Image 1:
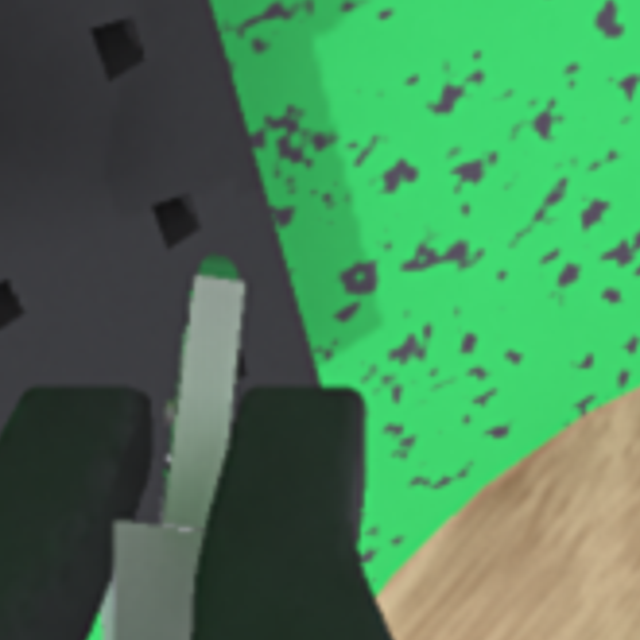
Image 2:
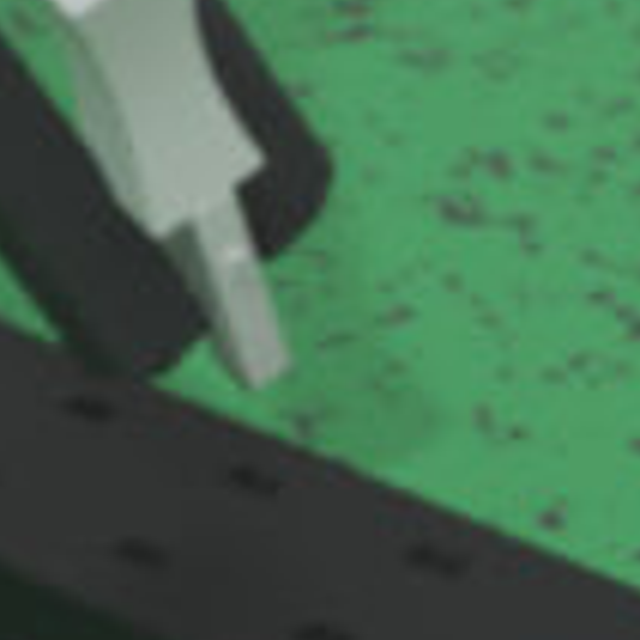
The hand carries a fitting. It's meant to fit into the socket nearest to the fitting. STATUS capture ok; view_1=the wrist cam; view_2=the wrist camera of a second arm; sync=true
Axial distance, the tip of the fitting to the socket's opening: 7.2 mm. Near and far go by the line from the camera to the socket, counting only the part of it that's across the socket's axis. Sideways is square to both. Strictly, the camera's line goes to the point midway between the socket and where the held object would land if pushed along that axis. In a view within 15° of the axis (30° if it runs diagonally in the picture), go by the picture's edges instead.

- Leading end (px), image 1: (218, 264)
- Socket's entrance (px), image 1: (177, 219)
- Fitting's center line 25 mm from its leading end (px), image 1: (179, 587)
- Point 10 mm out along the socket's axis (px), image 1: (237, 304)
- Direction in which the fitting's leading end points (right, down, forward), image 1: [0.00, -0.71, 0.71]
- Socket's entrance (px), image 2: (255, 481)
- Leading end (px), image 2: (250, 384)
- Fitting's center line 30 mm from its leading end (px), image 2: (149, 102)
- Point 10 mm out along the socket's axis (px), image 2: (267, 357)
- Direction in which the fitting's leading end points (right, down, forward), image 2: [0.29, 0.50, 0.82]
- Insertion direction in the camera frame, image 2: [-0.02, 0.82, 0.57]
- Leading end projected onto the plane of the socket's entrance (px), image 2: (242, 473)
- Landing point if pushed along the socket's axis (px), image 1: (175, 203)
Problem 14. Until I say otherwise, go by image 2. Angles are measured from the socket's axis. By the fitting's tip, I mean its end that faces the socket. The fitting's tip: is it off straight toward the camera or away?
Away, by 26.2°.
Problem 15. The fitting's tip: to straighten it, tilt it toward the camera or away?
Toward, by 26.2°.
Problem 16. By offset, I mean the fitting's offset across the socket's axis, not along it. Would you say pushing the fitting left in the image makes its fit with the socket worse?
Yes
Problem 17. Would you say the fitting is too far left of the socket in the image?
Yes
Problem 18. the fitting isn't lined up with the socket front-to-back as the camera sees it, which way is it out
back, away from the camera
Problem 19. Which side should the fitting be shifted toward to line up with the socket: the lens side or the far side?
the lens side
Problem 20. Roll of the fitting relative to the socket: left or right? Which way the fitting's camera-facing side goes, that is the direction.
Left
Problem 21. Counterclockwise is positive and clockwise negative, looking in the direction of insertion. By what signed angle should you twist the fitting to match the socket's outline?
+19.8°
